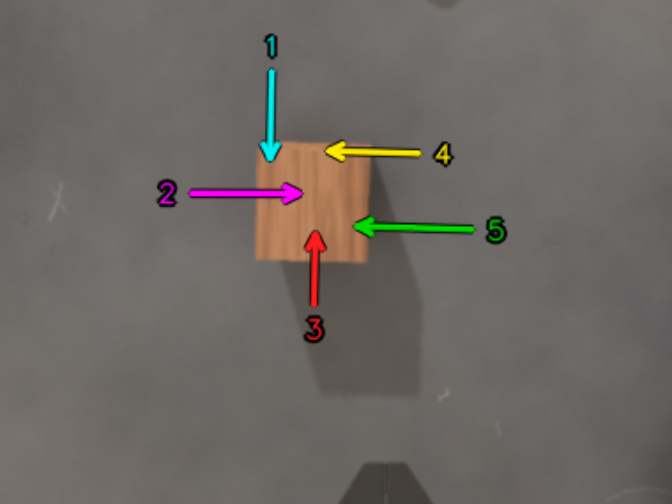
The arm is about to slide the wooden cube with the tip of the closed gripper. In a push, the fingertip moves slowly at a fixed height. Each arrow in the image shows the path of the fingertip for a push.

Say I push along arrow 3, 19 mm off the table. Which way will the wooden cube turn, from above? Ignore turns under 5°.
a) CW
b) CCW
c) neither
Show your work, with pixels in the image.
The push goes from (313, 304) to (315, 234).
In the image, it goes mostly up.
The center of mass is at (317, 198).
The push's line passes through the center of mass.
Pushing up, through the center of mass, slides it with almost no turn.
Answer: c
